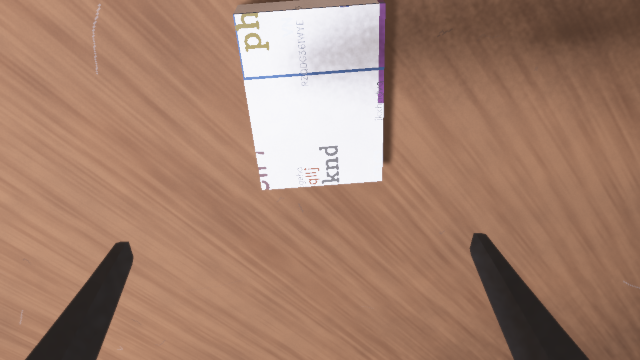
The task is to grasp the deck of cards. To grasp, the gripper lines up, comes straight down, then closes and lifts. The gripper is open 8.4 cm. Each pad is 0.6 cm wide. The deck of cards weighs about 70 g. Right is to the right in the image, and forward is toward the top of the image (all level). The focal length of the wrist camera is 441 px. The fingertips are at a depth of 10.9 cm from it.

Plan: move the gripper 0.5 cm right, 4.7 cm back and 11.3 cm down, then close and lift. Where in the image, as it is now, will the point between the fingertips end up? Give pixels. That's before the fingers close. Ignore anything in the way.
(313, 163)

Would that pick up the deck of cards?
Yes.

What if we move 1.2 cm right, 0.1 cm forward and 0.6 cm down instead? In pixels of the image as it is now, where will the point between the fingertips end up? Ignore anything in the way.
(351, 223)

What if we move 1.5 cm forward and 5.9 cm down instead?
(300, 94)

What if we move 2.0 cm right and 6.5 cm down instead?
(356, 124)

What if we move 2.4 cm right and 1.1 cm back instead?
(397, 273)
